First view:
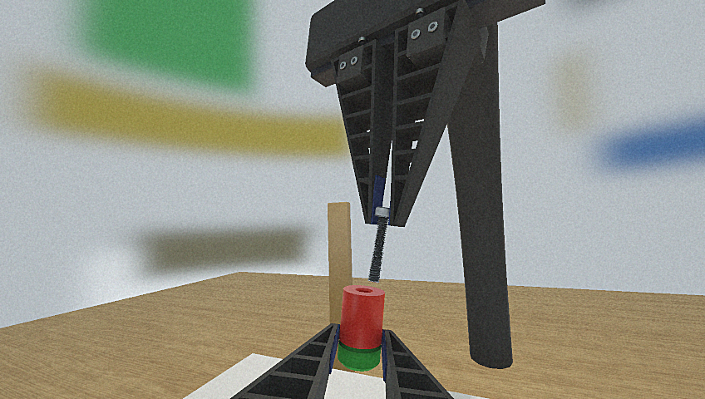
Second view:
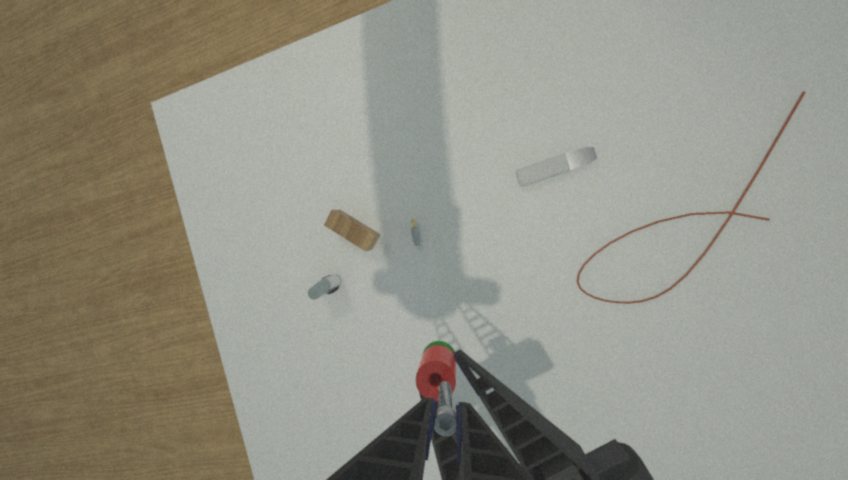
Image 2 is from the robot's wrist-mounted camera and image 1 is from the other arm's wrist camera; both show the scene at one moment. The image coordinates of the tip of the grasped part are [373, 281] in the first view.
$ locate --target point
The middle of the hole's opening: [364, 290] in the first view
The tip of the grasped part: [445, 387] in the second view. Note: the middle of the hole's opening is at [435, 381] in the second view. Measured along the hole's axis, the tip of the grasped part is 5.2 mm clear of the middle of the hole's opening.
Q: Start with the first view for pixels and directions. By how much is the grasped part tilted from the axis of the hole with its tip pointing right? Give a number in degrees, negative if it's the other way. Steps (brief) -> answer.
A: Tip at [373, 281]
30 mm back along its center line: [383, 220]
If it were straight, that would be at [378, 219]
The difference has a component of 5.1 px right
At about 2.03 px/mm, that's 5.1 / 2.03 = 2.5 mm
Its back end leans asin(2.5 / 30) = 5° that way, so its tip points left
Final answer: -5
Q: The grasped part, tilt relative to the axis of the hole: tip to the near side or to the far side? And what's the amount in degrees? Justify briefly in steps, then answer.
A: If it were straight, the grasped part would be seen about 79° from end-on
It's seen about 82° from end-on
Its back end leans 82 - 79 = 3° to the far side, so its tip points to the near side
Final answer: 3 deg to the near side
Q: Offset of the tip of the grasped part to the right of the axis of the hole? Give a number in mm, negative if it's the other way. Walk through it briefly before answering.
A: Tip at [373, 281], hole at [364, 290]
Gap along the axis ≈ 5.2 mm
Pushed straight in, it lands at [372, 292]
Its miss has a component of 8.5 px right
Scale that way ≈ 2.06 px/mm
Offset = 8.5 / 2.06 = 4.1 mm
Final answer: 4.1
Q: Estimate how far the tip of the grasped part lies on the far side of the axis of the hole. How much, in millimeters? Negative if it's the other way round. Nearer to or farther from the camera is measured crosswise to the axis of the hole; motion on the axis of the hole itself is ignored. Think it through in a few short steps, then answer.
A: The first view: tip at [373, 281], hole at [364, 290]
The second view: tip at [445, 387], hole at [435, 381]
Let g be the gap along the axis, d the offset away from the first view's camera, and s the offset to the right in the first view
s ≈ 4.1 mm
In the first view it looks 4.4 mm out along the axis: 0.97 g + 0.22 d = 4.4
In the second view it looks 1.8 mm out along the axis: 0.41 g - 0.7 d - 0.59 s = 1.8
Solving: g = 5.2 mm, d = -3.0 mm
Final answer: -3.0
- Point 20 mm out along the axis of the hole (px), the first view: [367, 249]
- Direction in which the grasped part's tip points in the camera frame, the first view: [-0.17, 0.97, -0.14]
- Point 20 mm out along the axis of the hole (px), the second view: [432, 401]
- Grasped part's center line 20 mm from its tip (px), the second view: [445, 405]
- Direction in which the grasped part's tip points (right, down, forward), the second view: [0.06, 0.08, 0.99]
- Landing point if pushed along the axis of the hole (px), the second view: [445, 382]
